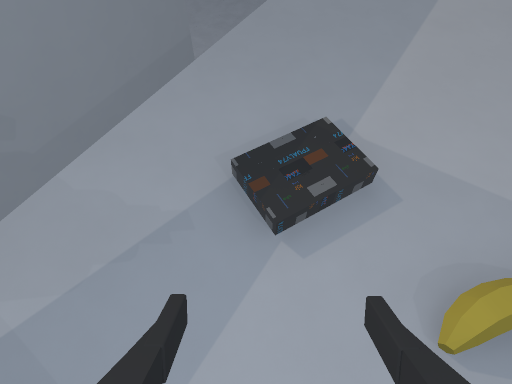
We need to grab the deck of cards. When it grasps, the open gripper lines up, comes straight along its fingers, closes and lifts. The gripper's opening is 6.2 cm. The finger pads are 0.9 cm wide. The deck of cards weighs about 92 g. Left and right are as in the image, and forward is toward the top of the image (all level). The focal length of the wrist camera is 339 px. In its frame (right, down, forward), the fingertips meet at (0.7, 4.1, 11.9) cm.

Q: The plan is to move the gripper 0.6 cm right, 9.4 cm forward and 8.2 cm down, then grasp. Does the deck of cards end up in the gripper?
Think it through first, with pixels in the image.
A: Open fingertips: (230, 204) and (318, 205)
Their height above the table: 2.0 cm
Way in: clear.
The fingers overlap it by 0.2 cm from their tips.
They meet a corner or a slope.
That's too steep for friction to hold.
Answer: No

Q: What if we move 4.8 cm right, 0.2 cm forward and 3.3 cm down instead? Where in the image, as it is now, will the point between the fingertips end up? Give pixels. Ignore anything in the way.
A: (382, 326)

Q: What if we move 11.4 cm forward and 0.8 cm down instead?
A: (268, 105)

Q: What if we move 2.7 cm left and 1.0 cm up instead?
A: (194, 301)

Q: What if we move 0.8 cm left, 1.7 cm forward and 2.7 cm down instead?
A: (253, 287)
